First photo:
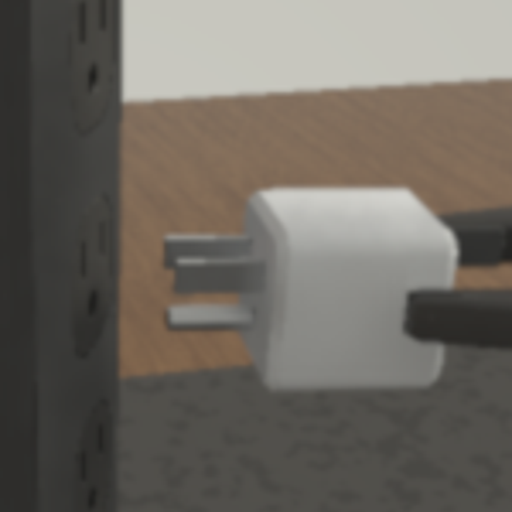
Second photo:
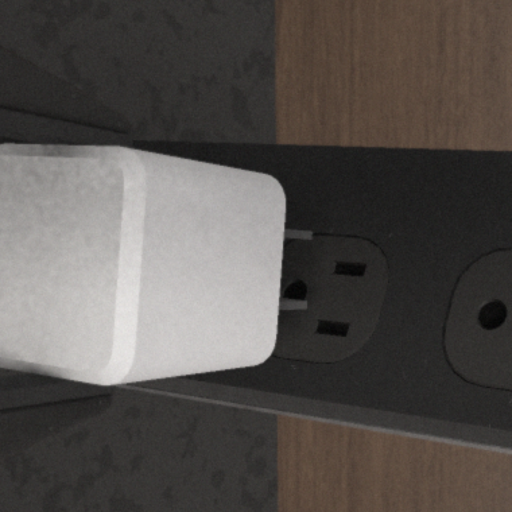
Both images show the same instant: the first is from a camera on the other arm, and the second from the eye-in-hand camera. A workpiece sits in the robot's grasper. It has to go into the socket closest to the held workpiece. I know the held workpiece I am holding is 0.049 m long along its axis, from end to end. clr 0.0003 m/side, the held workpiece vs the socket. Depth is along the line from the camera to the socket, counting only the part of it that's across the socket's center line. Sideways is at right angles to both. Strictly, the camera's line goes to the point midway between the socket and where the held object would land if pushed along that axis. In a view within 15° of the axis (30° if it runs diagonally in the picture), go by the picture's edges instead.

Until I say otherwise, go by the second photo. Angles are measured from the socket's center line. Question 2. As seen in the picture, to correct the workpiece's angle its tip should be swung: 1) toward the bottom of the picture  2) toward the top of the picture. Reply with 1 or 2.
1

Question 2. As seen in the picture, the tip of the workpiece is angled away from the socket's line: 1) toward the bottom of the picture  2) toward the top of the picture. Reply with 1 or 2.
2

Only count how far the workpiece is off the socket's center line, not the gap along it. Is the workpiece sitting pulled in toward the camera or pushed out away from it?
Pushed out away from the camera, 1 mm.

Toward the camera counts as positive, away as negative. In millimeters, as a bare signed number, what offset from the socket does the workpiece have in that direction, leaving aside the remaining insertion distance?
-1

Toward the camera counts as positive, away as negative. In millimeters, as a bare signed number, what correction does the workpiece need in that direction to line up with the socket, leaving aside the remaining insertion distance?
1
